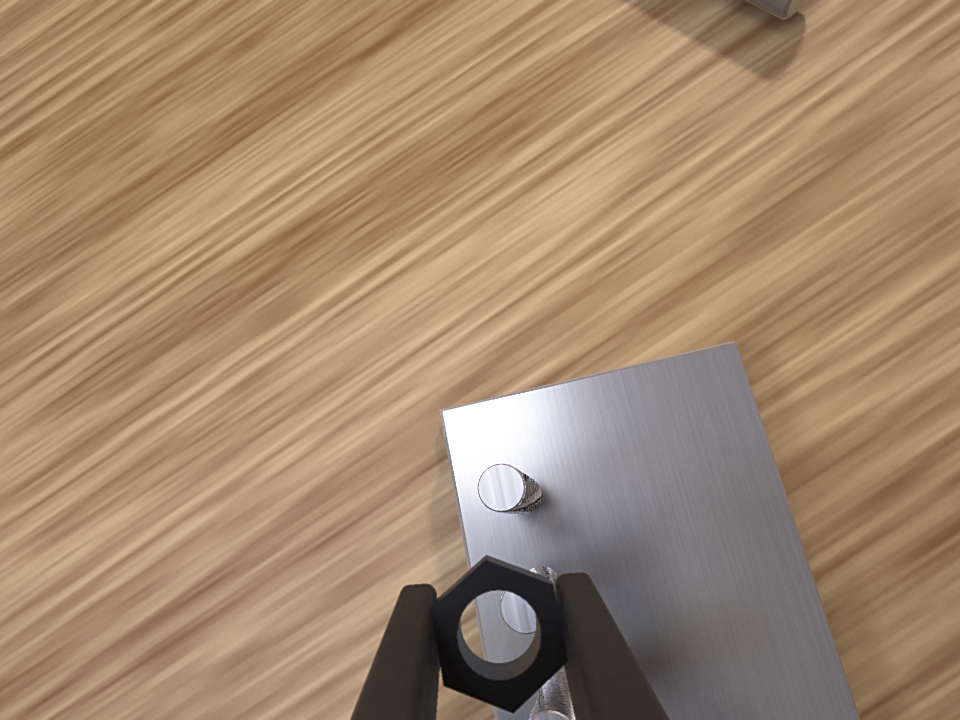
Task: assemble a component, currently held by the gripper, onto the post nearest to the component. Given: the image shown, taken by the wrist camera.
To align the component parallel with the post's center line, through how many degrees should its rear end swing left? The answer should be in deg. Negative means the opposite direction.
9

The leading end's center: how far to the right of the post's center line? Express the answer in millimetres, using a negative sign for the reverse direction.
0.1

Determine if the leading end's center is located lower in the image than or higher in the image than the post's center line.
Higher

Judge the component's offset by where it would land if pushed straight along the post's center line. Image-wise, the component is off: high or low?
High
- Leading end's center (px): (498, 622)
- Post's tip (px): (524, 607)
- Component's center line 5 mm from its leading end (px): (498, 629)
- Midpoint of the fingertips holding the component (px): (497, 612)
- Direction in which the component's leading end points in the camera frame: [0.02, 0.23, 0.97]

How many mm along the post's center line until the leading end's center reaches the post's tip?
Can't tell exactly from nearly end-on: about 26 to 40 mm. A look from the side would help.
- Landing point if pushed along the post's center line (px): (525, 595)
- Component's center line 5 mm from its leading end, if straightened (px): (492, 628)
